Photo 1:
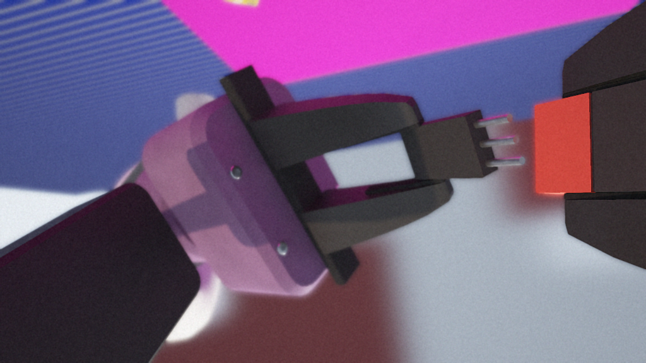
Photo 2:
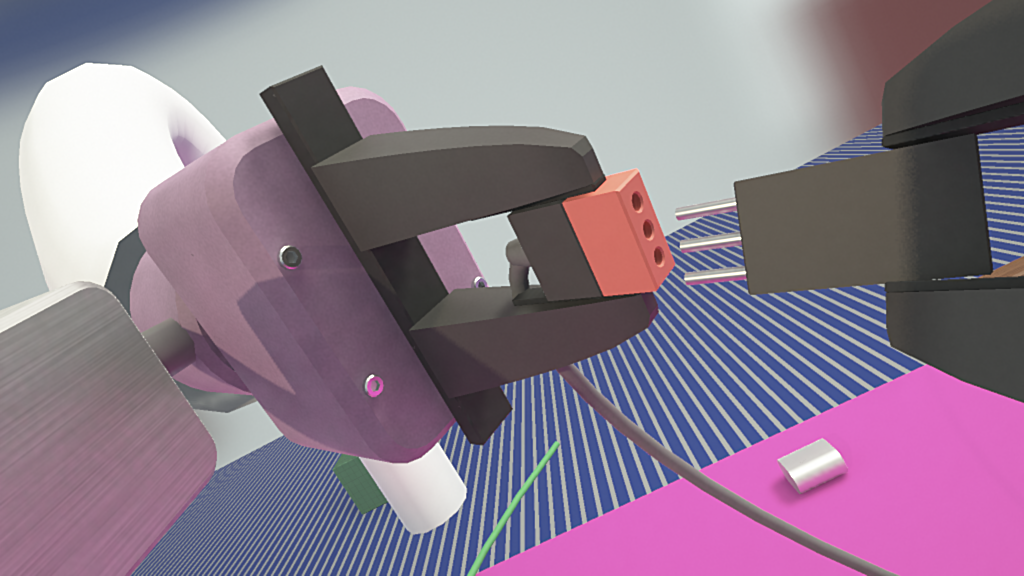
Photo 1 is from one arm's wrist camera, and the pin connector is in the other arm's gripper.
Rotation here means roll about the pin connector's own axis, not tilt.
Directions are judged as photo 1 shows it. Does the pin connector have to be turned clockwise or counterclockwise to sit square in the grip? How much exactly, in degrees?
10 deg counterclockwise

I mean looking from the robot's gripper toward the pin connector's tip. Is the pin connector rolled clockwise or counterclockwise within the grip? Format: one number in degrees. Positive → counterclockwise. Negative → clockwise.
10

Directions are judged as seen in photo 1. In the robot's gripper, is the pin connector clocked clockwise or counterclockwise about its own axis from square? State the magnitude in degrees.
10 deg clockwise
